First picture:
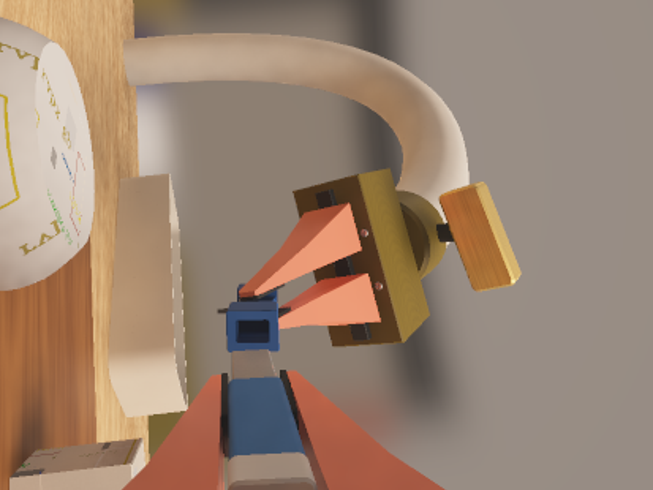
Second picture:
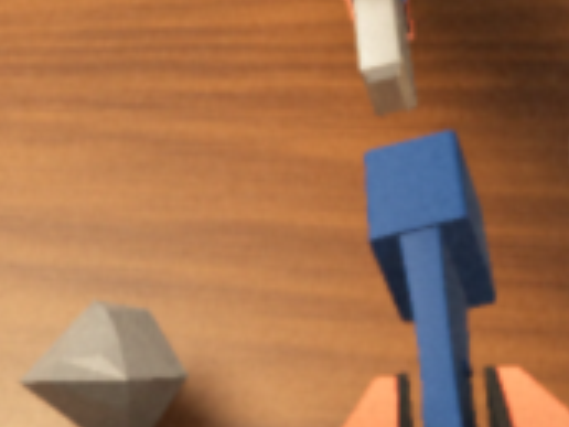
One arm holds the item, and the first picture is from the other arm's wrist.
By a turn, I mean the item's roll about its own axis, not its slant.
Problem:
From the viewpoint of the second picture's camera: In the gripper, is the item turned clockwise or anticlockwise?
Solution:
Anticlockwise

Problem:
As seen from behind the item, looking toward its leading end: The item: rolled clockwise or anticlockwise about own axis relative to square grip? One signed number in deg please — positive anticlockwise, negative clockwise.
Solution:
12

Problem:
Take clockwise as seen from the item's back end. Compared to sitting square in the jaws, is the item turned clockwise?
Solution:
No

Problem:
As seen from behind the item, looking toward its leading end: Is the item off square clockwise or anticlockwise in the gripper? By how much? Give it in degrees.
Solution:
12 degrees anticlockwise
